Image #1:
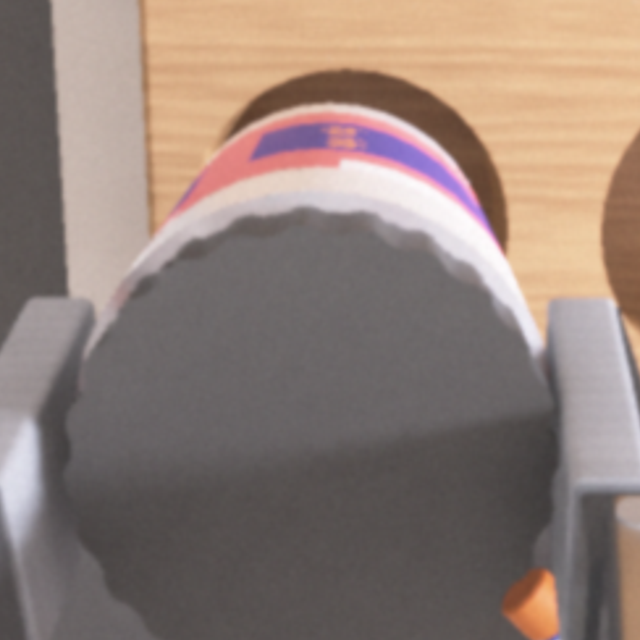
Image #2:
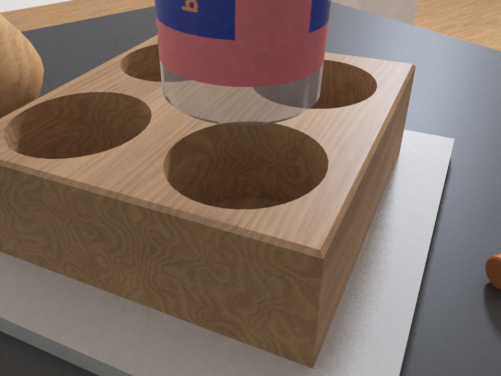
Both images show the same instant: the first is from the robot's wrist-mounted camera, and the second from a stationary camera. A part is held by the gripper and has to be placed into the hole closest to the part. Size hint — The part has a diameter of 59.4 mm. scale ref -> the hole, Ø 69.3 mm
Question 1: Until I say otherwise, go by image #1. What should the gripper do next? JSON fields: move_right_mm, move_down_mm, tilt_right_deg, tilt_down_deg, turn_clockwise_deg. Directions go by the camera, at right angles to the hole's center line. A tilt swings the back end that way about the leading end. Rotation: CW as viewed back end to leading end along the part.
{"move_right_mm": 2.4, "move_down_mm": -0.1, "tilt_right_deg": -1, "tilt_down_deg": -2, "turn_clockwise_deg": 0}
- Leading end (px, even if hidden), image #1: [332, 258]
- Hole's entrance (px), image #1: [348, 231]
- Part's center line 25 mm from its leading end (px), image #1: [330, 289]
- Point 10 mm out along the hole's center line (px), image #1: [347, 239]
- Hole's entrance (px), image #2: [245, 159]
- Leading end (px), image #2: [241, 91]
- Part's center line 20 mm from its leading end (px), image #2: [242, 39]
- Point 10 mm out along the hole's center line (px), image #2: [245, 138]
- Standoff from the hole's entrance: 32 mm
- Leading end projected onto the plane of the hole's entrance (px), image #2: [243, 162]
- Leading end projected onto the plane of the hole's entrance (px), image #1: [337, 232]
